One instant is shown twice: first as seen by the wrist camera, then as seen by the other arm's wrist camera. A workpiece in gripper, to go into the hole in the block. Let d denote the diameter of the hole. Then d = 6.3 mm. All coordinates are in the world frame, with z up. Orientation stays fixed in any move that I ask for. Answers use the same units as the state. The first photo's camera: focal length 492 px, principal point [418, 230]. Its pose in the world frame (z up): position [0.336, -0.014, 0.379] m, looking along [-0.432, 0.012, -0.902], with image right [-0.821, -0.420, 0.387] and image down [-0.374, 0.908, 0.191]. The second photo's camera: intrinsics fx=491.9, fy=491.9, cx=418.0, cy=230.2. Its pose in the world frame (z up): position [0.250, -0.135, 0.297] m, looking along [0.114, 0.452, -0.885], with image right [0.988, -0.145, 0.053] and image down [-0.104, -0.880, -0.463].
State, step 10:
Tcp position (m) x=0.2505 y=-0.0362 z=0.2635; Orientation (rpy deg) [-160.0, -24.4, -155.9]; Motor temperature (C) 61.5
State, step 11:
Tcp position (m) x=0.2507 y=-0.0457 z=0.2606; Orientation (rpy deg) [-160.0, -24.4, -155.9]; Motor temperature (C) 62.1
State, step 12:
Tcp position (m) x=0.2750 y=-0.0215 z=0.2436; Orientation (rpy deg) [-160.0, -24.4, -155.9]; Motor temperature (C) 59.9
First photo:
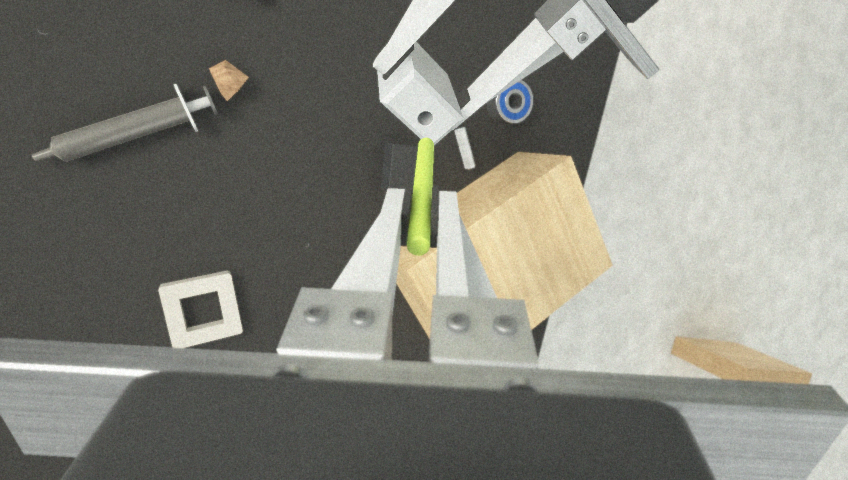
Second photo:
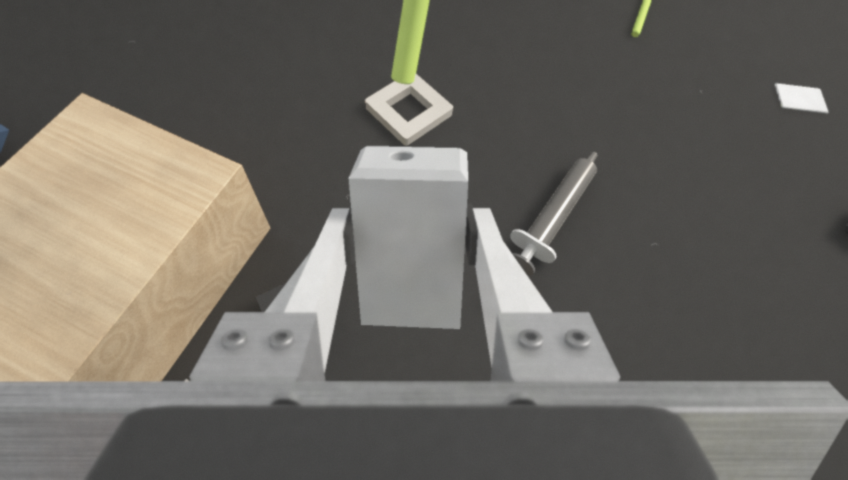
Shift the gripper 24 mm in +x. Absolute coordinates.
x=0.2990 y=-0.0215 z=0.2436

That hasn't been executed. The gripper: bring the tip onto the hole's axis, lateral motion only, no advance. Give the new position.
x=0.2741 y=-0.0231 z=0.2446
